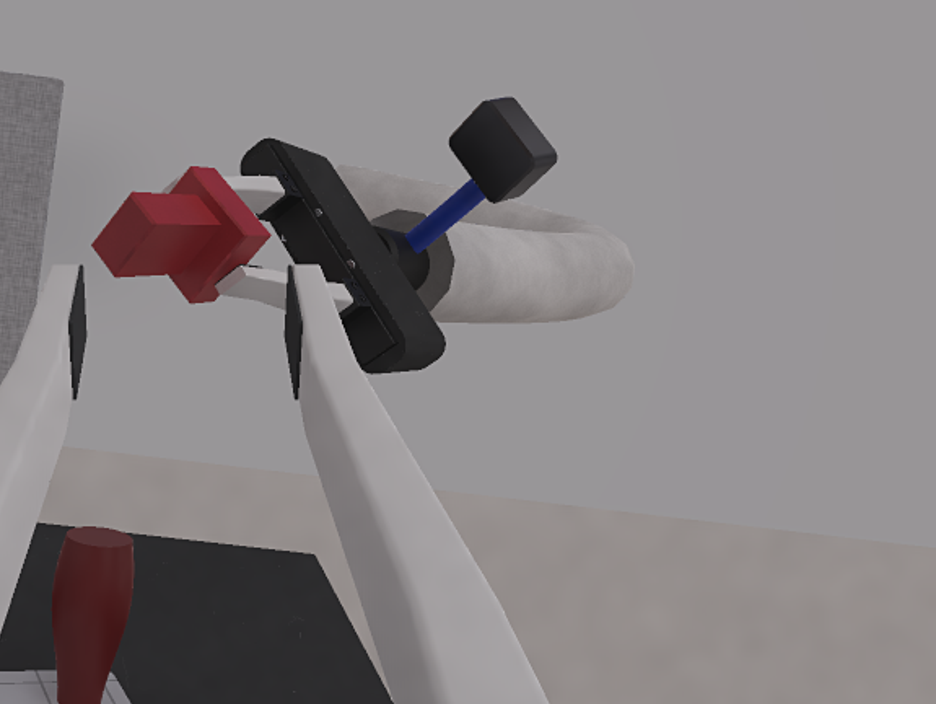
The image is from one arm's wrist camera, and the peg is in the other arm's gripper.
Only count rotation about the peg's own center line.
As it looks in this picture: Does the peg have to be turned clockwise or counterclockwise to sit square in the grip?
clockwise
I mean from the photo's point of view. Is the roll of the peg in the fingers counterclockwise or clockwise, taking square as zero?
counterclockwise
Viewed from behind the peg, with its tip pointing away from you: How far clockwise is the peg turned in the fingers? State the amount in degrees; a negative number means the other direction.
8
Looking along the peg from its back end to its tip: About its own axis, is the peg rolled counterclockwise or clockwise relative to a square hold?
clockwise
